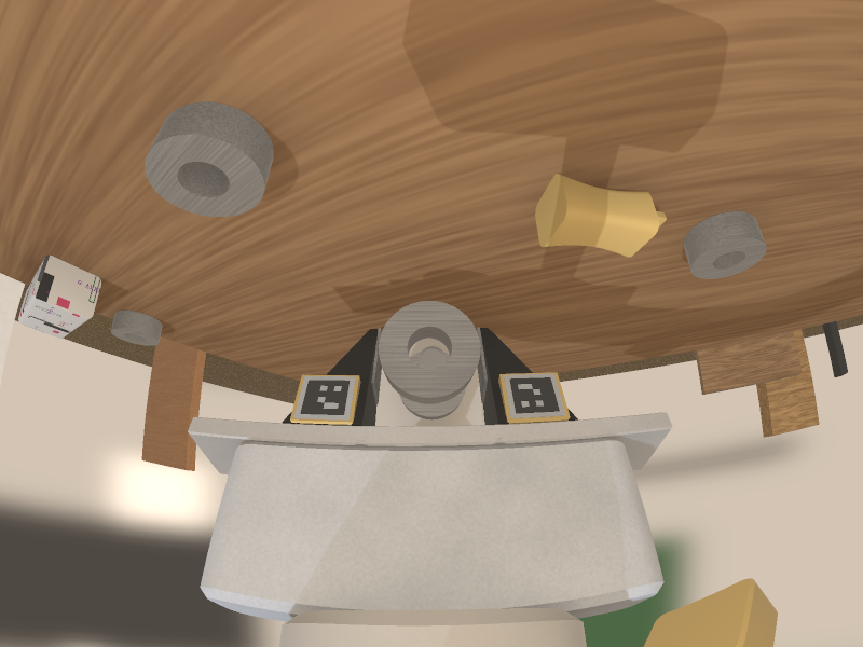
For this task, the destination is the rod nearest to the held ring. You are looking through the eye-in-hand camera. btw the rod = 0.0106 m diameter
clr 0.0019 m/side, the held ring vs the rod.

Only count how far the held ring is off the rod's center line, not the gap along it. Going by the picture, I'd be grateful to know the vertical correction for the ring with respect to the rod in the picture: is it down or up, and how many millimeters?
Up, 2 mm

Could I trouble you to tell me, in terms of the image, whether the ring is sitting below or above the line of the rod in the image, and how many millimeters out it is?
Below, 2 mm

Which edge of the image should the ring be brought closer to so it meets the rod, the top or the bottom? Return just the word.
top

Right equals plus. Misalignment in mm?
-1 mm

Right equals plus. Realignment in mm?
1 mm

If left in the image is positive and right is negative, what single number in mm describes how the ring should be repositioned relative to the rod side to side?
-1 mm
